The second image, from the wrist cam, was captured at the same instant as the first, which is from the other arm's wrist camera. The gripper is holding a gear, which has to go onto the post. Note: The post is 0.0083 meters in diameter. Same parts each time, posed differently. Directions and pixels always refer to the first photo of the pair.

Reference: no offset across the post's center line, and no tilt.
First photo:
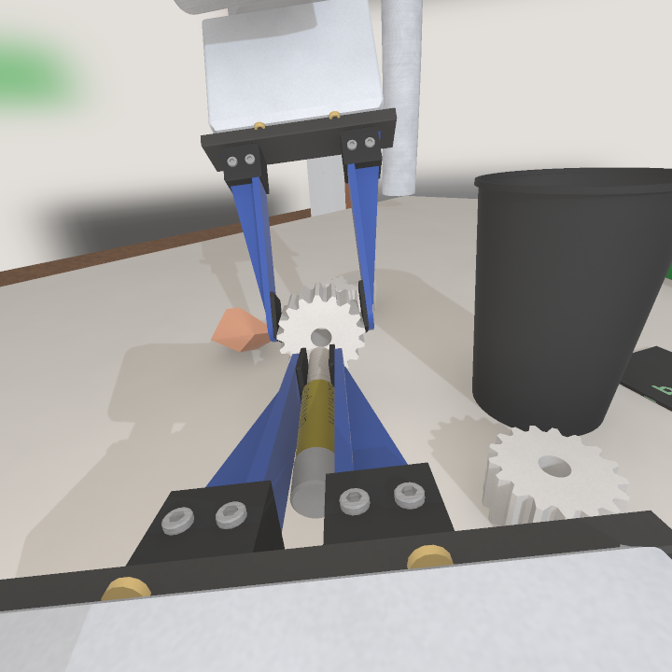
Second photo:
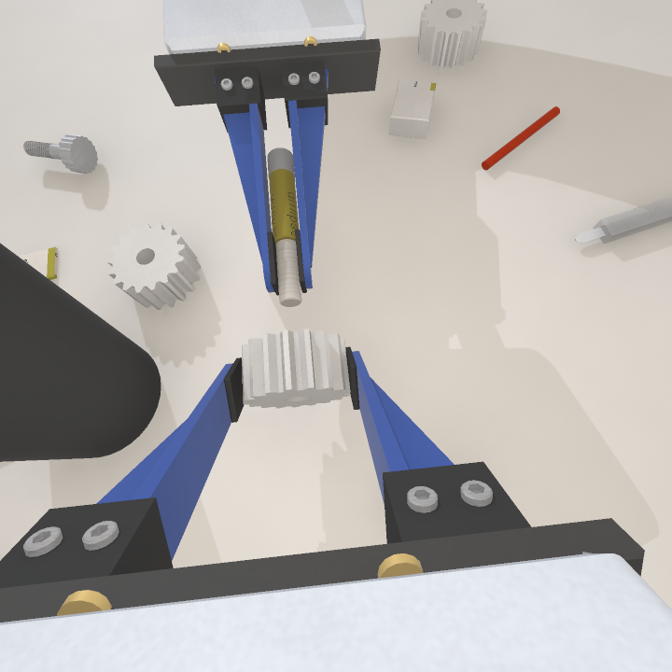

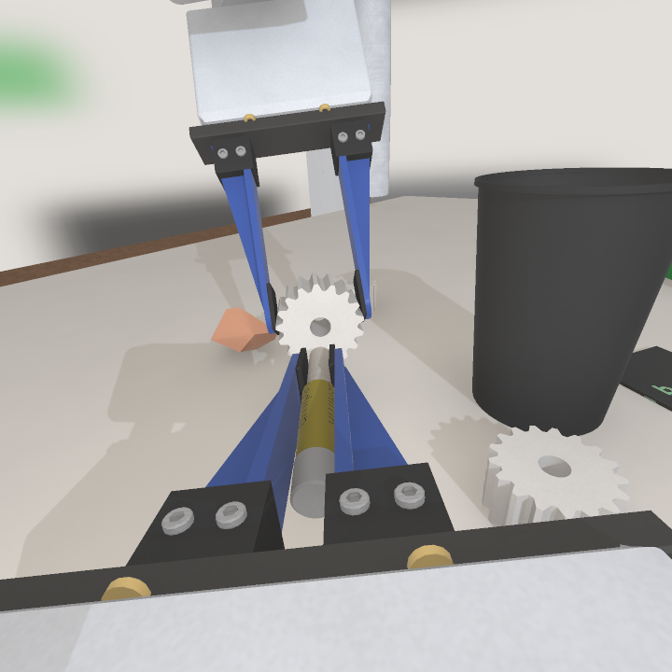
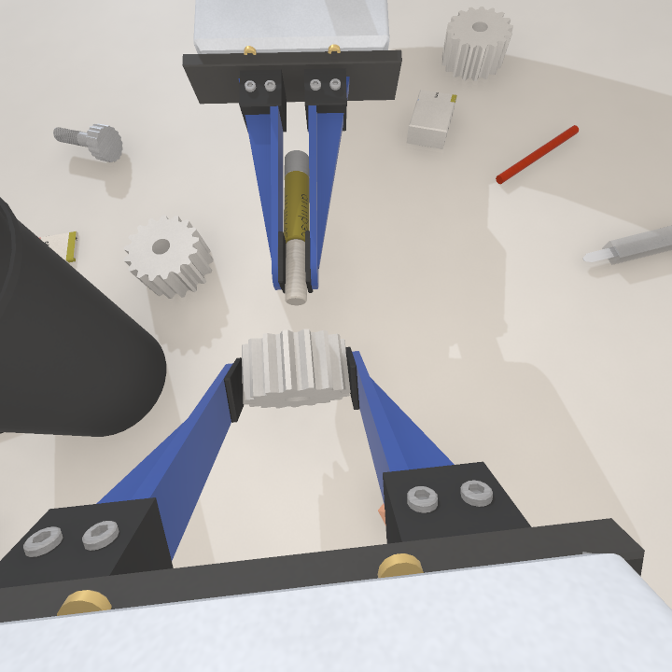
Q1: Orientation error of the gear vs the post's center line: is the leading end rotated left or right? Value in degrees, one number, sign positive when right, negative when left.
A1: +4.4
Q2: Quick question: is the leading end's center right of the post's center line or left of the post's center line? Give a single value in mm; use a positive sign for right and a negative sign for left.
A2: -0.5
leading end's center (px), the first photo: (320, 327)
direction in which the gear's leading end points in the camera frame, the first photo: [0.10, 0.40, -0.91]

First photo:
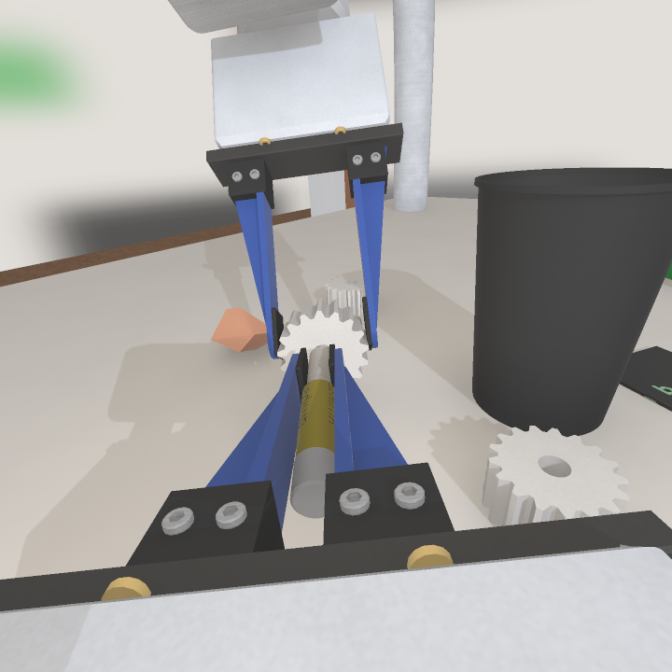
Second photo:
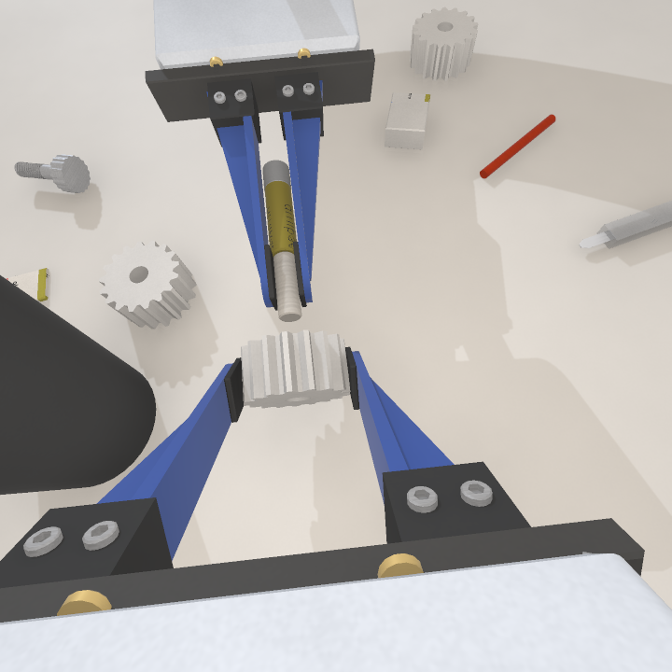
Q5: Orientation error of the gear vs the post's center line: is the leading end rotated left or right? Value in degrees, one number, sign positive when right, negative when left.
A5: -1.2
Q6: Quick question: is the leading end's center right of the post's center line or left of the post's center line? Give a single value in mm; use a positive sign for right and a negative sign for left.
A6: +1.0
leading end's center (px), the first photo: (323, 354)
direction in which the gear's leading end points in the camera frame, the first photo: [0.00, 0.35, -0.94]

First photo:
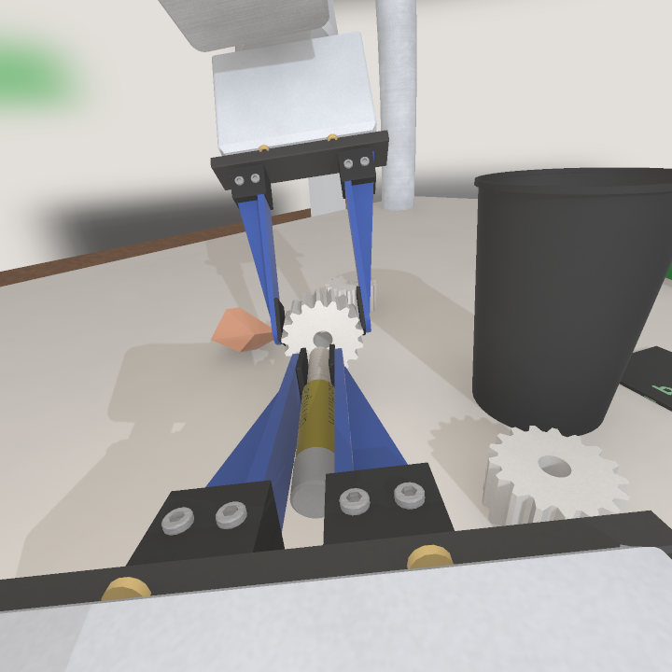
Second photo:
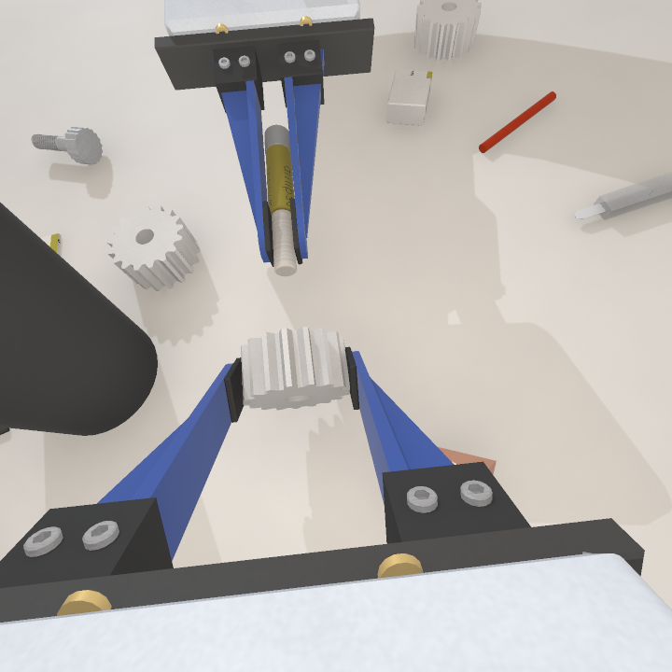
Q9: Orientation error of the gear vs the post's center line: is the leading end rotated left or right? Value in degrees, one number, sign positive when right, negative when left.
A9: +1.7
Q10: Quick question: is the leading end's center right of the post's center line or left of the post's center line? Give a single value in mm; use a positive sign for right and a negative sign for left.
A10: +0.7
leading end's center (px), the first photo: (322, 339)
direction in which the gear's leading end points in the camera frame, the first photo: [0.05, 0.40, -0.92]

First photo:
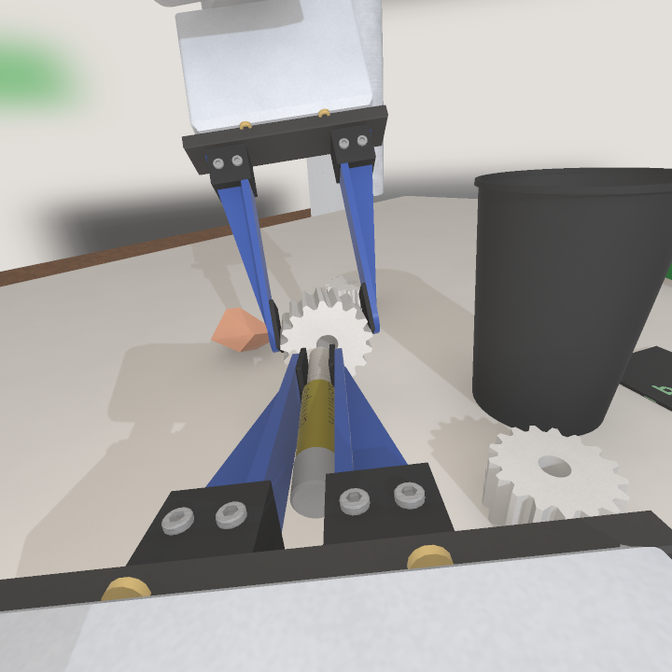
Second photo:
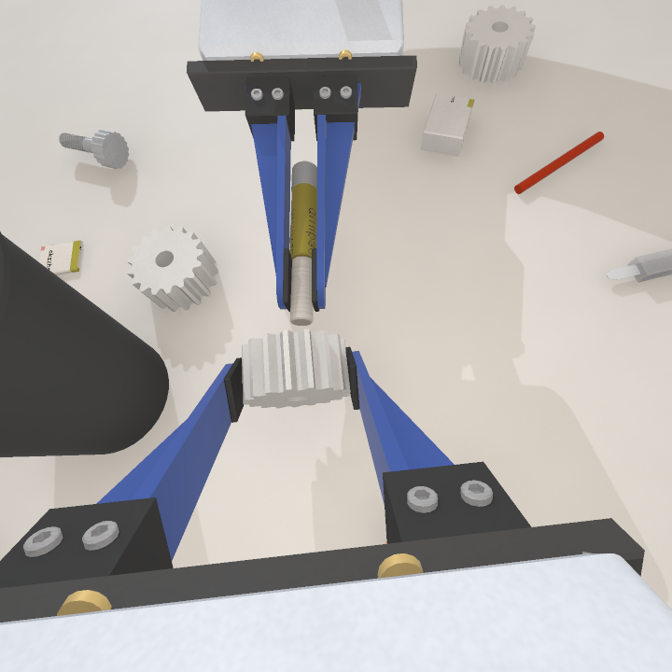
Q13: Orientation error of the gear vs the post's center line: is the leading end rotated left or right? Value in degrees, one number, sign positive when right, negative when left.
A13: +5.6
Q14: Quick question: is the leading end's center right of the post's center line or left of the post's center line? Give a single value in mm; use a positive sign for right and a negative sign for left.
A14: +2.4
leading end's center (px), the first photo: (327, 344)
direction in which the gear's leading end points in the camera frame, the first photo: [0.12, 0.40, -0.91]
